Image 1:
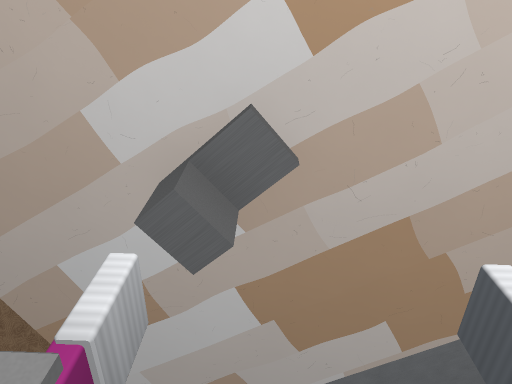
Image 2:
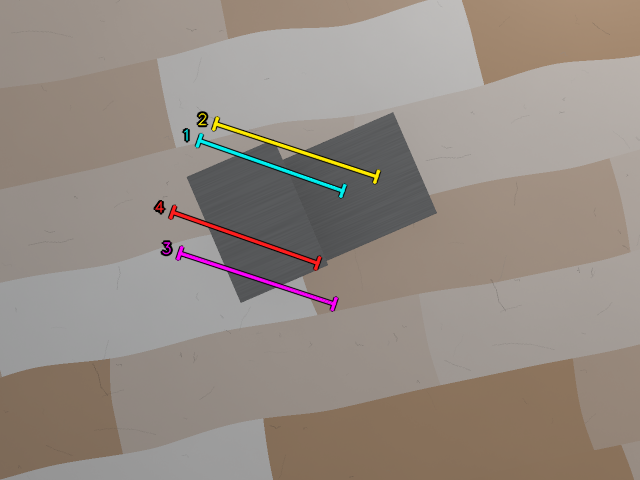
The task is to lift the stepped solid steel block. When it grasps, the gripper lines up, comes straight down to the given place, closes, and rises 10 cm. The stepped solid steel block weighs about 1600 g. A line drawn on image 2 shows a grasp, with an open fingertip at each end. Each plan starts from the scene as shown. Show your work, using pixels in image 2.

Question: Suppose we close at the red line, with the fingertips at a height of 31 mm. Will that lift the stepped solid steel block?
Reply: Open fingertips: (172, 212) and (317, 263)
Way in: a finger hits the stepped solid steel block at (317, 269).
Answer: No.

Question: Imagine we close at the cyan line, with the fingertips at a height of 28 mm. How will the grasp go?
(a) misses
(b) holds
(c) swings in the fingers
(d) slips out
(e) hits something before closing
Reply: Open fingertips: (199, 140) and (342, 190)
Way in: clear.
The fingers overlap it by 37 mm from their tips.
They meet a corner or a slope.
That's too steep for friction to hold.
Answer: d
